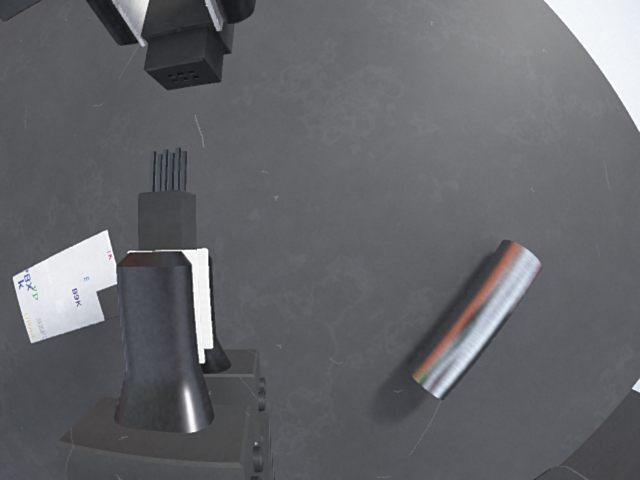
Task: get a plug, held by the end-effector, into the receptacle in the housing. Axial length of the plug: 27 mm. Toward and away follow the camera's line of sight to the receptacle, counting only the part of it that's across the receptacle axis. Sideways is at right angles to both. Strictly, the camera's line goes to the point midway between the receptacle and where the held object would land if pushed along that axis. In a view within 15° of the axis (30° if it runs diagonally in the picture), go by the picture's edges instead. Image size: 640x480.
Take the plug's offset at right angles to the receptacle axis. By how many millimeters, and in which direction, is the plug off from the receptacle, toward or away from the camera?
9.0 mm toward the camera
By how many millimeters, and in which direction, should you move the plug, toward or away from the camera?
9.0 mm away from the camera
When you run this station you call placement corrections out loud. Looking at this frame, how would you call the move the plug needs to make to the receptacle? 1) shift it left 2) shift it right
2
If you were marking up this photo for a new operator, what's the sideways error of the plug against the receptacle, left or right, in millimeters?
Left, 1.6 mm
